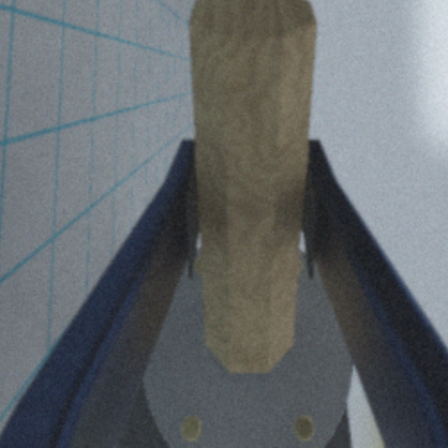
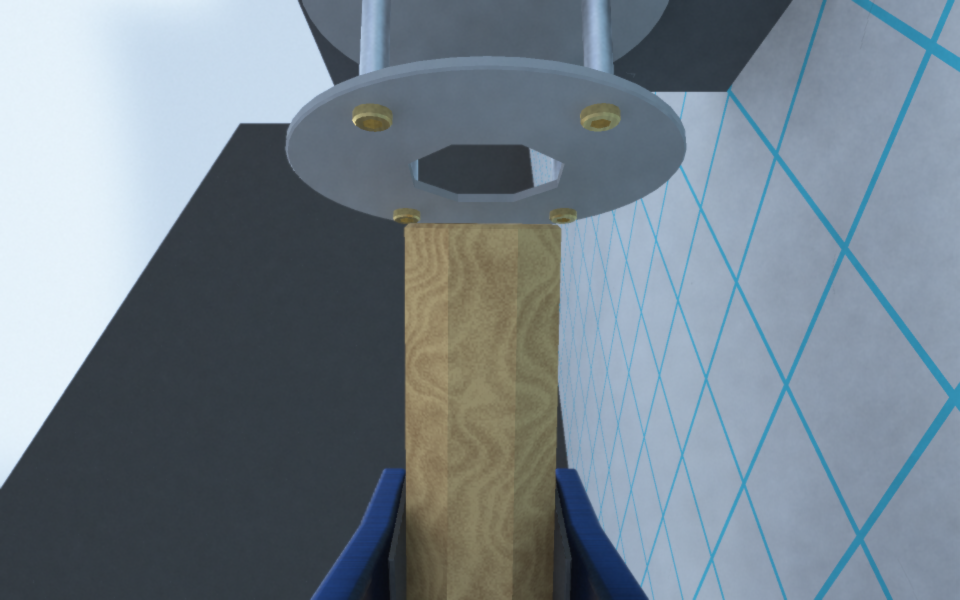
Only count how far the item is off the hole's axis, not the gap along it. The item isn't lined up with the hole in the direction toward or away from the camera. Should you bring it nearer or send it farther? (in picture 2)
Farther
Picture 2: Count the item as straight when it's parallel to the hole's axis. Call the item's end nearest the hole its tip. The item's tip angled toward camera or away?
toward
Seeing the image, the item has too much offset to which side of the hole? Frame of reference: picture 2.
The left
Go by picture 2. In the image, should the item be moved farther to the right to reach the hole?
Yes
